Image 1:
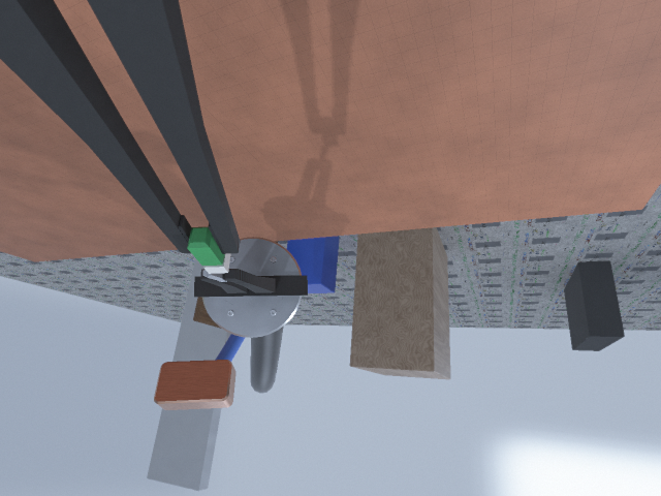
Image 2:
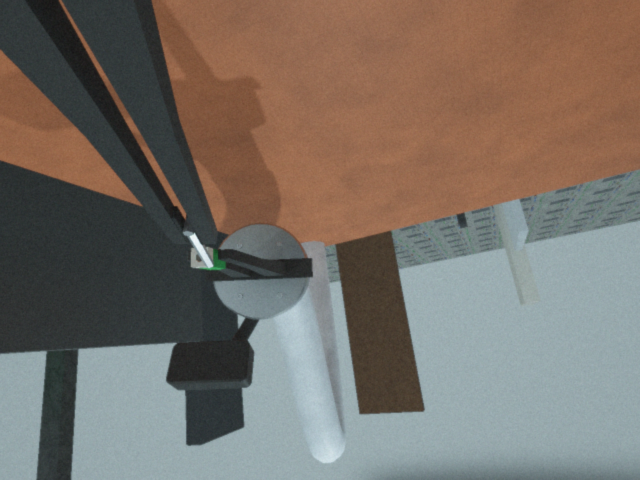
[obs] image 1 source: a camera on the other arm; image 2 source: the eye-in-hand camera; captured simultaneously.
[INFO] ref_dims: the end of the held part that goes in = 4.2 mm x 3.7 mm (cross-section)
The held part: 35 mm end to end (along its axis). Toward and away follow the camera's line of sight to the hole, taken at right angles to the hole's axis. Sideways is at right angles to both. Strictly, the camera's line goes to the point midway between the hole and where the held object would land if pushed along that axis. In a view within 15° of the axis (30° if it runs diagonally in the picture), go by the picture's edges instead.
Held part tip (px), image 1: (207, 272)
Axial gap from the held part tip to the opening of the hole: 0.7 mm
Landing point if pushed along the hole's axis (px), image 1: (206, 271)
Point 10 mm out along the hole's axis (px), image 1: (227, 273)
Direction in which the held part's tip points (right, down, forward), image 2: [-0.02, 0.47, 0.88]
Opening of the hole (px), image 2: (199, 257)
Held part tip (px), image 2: (209, 264)
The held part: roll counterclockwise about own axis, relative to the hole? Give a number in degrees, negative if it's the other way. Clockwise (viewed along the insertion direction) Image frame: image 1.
-1
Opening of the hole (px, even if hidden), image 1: (220, 263)
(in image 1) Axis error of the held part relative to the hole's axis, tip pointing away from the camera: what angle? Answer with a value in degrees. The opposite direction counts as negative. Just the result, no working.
-21
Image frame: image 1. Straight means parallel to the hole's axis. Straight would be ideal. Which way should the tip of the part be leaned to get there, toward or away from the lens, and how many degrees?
Away from the lens, 21°
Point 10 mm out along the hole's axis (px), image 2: (189, 255)
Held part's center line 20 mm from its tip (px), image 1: (217, 276)
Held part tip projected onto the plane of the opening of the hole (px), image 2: (210, 264)
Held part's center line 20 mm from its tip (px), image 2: (198, 244)
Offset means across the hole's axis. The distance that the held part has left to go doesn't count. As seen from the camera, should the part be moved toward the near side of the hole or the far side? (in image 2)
far
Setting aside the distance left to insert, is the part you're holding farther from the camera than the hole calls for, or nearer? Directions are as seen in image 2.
Nearer
